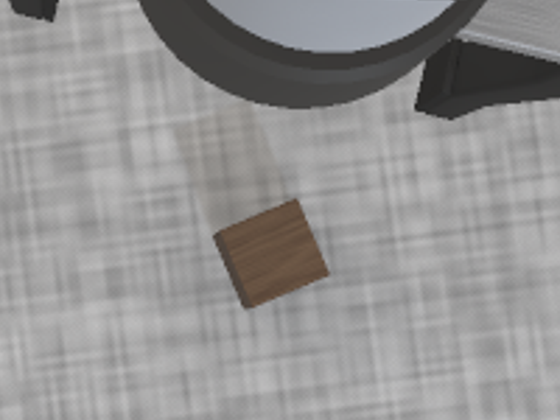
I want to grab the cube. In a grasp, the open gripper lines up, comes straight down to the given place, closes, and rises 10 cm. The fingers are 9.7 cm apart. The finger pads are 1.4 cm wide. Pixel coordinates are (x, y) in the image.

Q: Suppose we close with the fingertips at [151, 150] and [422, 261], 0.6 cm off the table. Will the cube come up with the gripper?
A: No.
